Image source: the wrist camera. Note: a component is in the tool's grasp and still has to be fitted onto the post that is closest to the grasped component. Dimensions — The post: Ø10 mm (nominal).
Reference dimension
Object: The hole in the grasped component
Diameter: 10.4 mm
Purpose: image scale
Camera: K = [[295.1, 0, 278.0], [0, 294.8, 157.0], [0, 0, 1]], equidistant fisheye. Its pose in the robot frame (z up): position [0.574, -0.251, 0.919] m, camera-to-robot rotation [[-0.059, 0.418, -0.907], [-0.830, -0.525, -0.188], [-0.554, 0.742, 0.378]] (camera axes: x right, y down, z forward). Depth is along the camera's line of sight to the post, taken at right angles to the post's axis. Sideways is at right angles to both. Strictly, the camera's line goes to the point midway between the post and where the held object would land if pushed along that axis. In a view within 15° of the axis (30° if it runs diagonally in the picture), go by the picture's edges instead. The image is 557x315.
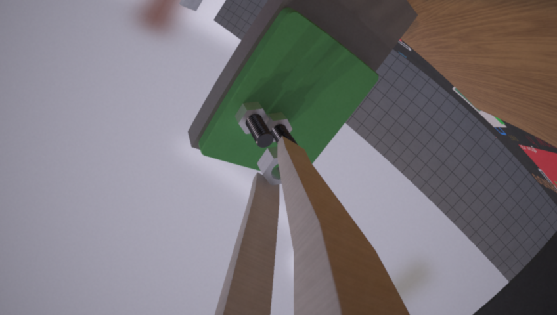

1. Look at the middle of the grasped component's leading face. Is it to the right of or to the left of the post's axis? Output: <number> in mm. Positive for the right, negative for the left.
0
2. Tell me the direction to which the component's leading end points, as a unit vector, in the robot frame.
[-0.88, 0.47, 0.04]
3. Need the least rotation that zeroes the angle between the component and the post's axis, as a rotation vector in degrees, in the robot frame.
[-1, -2, -3]
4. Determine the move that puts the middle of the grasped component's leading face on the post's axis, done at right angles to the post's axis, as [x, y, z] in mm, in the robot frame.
[-1.0, -1.8, 0.7]
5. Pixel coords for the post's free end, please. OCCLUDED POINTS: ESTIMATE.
[265, 140]
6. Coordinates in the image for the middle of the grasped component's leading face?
[275, 159]
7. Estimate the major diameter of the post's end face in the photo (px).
18 px
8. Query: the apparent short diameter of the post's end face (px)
13 px
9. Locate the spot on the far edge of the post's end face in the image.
[268, 146]
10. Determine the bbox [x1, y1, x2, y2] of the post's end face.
[256, 133, 273, 148]
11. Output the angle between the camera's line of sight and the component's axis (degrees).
43.4°
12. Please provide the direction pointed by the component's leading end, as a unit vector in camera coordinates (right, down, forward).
[-0.36, -0.58, 0.73]
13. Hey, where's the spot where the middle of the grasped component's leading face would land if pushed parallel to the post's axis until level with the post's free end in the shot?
[263, 138]
